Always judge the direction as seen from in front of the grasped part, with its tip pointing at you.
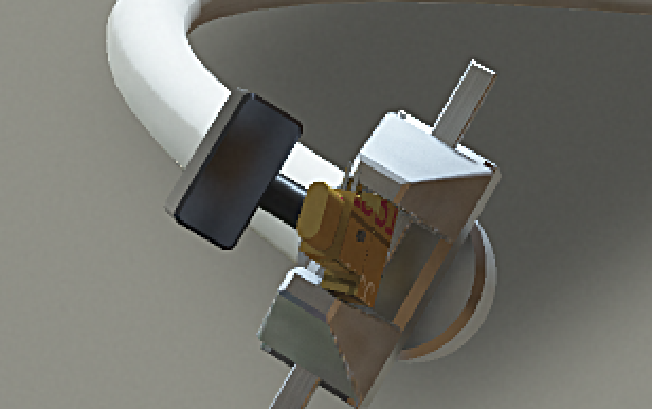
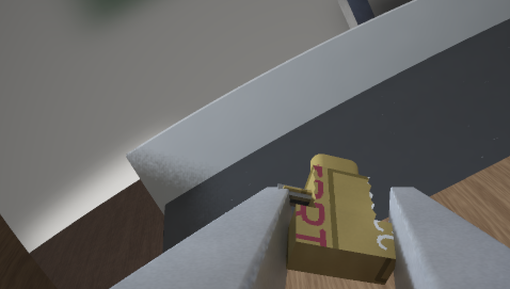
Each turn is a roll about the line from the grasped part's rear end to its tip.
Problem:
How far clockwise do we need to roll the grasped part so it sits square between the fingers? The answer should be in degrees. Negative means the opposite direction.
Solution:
18

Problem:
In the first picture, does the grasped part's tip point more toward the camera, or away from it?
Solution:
toward

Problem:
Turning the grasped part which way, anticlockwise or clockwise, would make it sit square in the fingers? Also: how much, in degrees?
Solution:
18° clockwise
